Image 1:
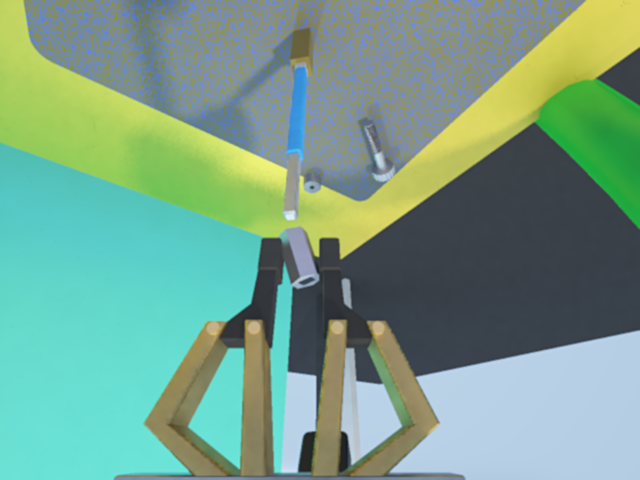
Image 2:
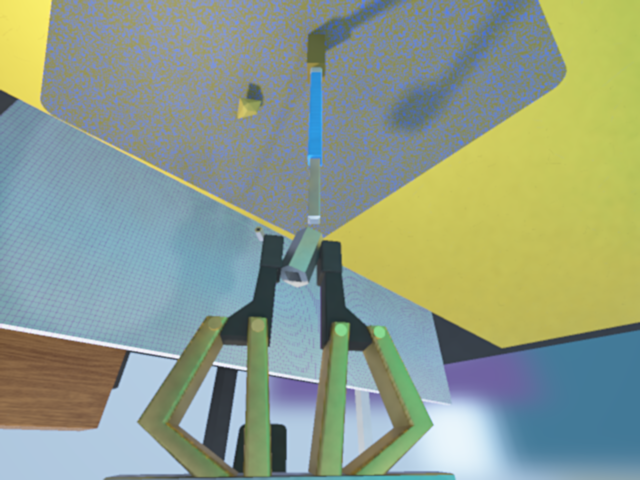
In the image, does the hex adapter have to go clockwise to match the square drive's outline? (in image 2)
Yes.
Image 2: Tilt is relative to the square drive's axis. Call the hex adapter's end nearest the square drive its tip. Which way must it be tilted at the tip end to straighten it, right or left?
left
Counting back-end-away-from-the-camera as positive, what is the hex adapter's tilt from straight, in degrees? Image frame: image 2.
-9 degrees
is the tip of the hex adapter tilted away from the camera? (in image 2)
yes
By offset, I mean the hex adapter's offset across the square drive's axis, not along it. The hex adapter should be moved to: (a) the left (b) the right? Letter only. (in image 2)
b
